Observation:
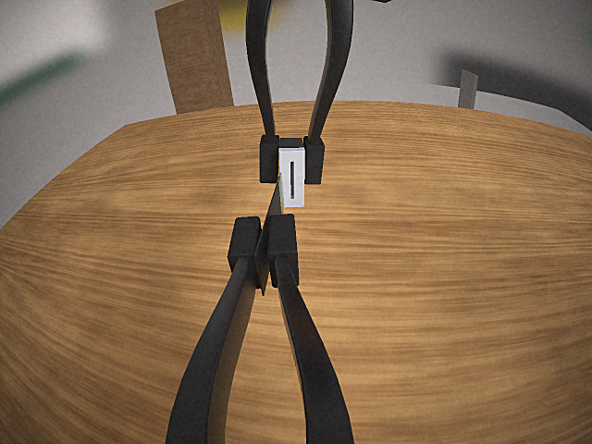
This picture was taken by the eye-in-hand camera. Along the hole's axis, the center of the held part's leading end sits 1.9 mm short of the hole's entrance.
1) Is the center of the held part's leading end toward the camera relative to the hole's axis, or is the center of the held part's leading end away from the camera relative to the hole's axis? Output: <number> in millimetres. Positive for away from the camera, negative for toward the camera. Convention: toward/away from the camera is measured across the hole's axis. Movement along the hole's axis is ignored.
4.2
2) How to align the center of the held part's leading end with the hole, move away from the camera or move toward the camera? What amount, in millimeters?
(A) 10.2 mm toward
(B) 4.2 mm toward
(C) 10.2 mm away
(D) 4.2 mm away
B
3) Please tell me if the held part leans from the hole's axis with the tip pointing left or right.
right
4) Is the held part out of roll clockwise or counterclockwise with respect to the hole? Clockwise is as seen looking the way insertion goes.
counterclockwise
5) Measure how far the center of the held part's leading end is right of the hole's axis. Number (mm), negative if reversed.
-5.3
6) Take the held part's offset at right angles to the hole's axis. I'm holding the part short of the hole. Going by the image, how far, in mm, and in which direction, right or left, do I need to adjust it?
5.3 mm, right
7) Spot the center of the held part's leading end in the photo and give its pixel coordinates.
(282, 190)
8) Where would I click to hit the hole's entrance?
(292, 181)
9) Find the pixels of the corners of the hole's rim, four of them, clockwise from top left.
(290, 161), (293, 161), (293, 198), (290, 198)
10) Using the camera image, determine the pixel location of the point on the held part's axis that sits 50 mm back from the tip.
(264, 259)
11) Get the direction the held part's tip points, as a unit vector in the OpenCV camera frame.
[0.09, -0.60, 0.80]
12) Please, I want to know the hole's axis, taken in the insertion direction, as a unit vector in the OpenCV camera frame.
[-0.05, -0.57, 0.82]
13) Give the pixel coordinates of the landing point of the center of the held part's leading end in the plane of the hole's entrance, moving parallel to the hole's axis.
(282, 188)
